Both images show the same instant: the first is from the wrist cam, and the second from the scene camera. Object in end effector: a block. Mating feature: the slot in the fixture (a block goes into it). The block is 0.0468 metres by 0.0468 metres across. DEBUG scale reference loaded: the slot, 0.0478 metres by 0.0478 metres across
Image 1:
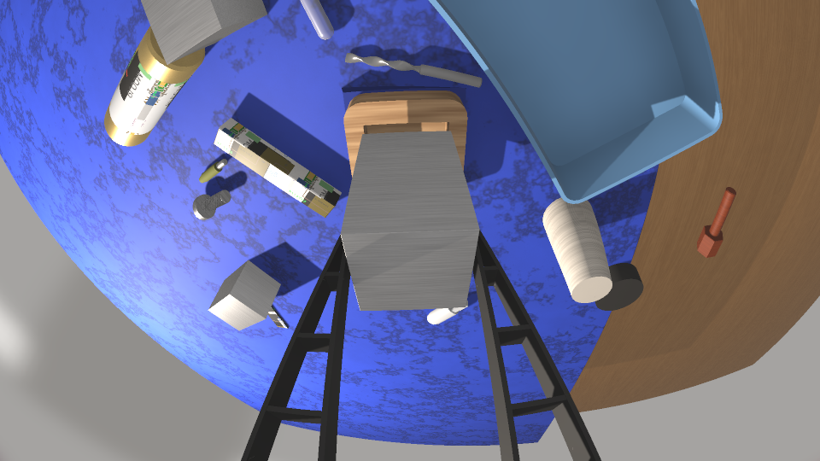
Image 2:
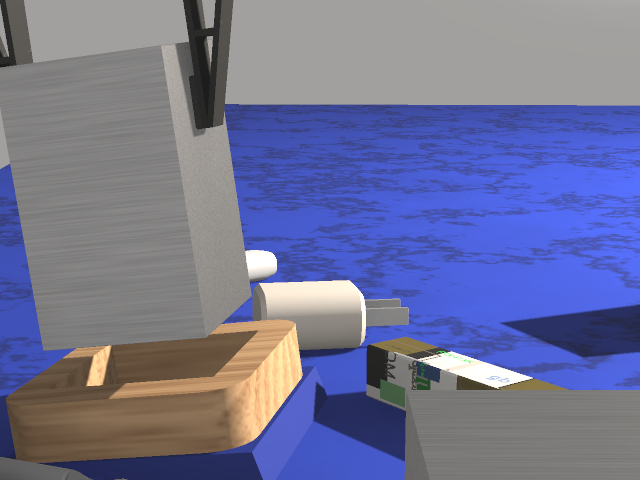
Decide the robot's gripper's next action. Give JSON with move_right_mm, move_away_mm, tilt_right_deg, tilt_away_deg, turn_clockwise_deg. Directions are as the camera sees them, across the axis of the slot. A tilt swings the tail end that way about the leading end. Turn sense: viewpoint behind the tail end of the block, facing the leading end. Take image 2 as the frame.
{"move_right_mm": 0.1, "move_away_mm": 0.0, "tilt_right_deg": 0, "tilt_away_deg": 0, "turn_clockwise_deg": 0}
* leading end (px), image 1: x=407, y=169
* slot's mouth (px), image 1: x=407, y=159
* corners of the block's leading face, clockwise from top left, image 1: x=362, y=134, x=450, y=130, x=447, y=200, x=370, y=203
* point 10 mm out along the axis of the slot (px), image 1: x=407, y=168
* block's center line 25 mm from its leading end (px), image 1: x=408, y=195
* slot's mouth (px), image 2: x=158, y=358
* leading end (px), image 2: x=152, y=322
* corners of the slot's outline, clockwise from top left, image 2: x=47, y=389, x=111, y=342, x=259, y=330, x=213, y=376
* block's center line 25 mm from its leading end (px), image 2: x=138, y=237
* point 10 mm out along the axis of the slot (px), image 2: x=153, y=324
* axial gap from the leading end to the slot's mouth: 11 mm
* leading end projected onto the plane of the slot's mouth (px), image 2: x=158, y=358
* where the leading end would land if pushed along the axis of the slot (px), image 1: x=407, y=159
